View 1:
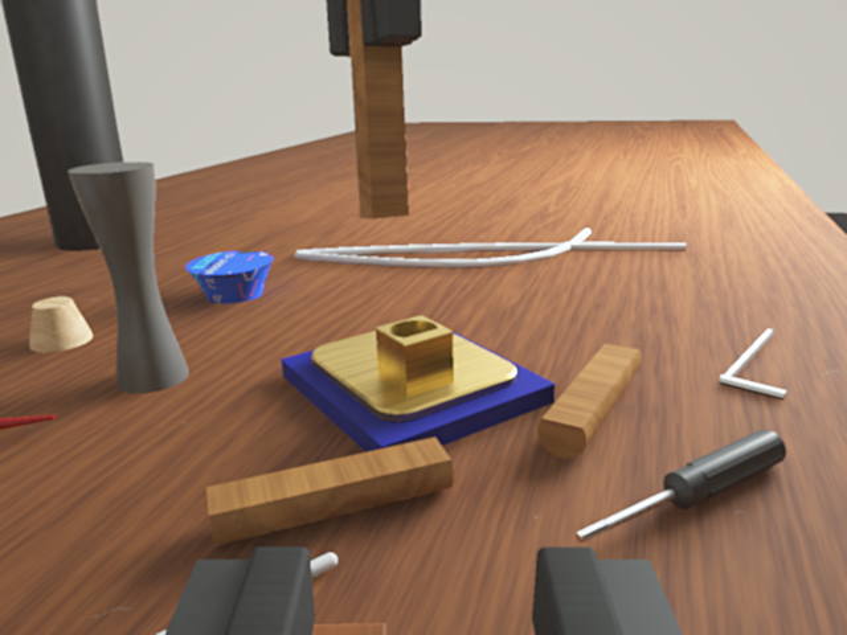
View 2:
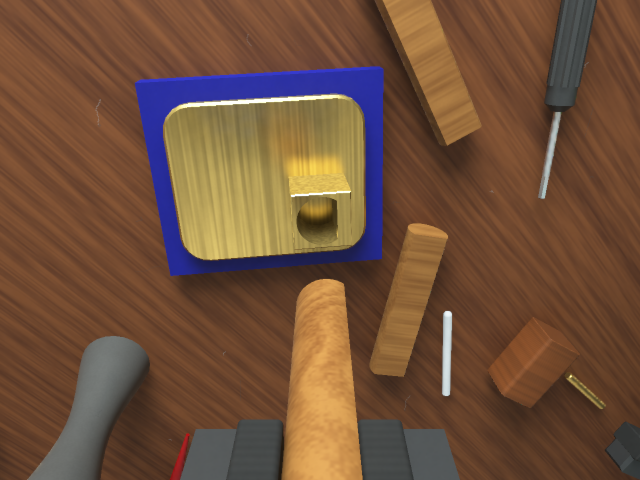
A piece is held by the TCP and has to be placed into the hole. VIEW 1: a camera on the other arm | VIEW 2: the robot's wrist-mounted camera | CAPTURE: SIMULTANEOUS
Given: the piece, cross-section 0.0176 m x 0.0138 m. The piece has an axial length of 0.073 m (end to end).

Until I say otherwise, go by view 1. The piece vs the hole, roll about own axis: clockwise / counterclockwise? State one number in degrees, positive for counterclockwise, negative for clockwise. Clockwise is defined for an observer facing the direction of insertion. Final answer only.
-3

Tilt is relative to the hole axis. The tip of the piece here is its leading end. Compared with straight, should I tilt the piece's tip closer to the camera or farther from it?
Farther from the camera.

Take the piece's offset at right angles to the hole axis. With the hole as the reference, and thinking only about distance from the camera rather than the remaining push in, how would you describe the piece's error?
Closer to the camera than the target

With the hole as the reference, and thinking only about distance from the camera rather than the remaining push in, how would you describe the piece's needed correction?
Further from the camera
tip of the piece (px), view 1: (384, 216)
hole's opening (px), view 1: (413, 329)
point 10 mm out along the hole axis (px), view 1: (412, 304)
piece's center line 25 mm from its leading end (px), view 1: (380, 143)
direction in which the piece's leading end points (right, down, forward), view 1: [0.04, 0.97, 0.26]
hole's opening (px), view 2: (322, 221)
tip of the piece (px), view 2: (326, 306)
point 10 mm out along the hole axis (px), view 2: (324, 232)
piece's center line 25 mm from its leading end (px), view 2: (327, 355)
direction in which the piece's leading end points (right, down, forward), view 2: [0.00, -0.37, 0.93]
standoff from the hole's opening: 44.4 mm
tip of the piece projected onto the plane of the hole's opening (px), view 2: (314, 242)
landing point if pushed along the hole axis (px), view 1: (391, 331)

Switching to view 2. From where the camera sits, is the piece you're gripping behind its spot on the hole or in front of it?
Behind

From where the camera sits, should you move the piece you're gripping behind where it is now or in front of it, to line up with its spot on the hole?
In front
